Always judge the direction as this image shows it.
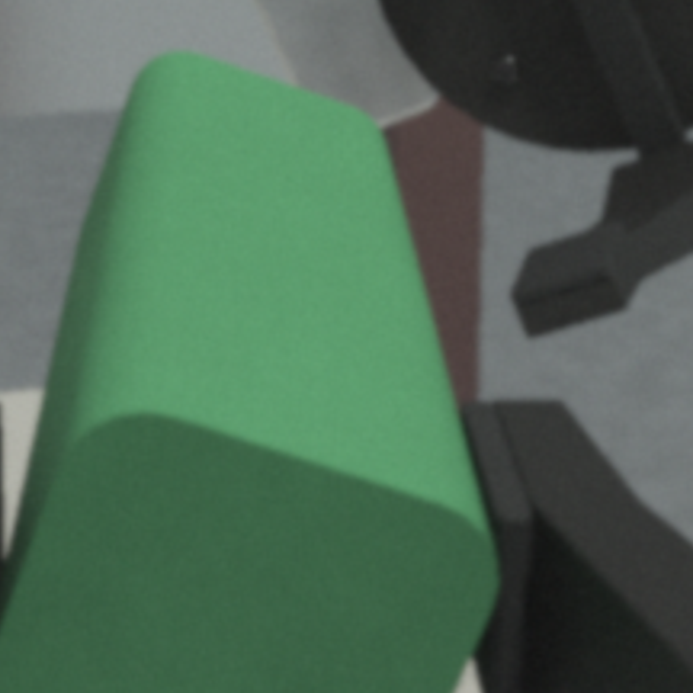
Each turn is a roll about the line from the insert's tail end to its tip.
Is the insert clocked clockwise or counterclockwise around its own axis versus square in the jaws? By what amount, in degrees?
Clockwise, 20 deg
